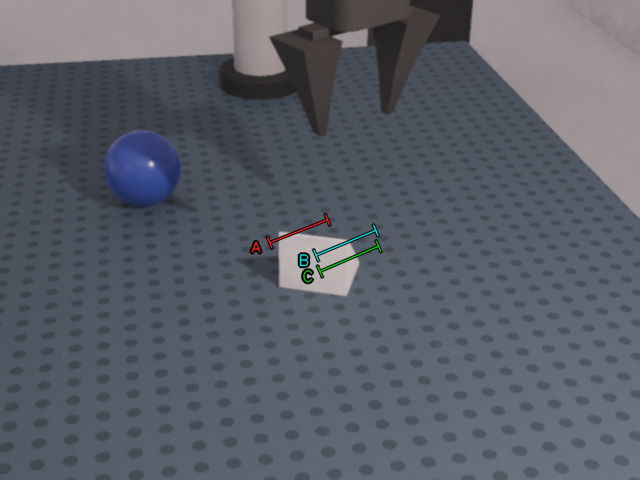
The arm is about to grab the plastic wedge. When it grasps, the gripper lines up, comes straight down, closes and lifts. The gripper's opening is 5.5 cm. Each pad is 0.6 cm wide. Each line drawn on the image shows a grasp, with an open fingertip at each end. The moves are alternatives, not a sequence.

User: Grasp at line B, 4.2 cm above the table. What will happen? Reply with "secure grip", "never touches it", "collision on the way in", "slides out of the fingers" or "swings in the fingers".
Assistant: slides out of the fingers

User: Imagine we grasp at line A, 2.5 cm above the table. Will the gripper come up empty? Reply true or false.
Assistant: true
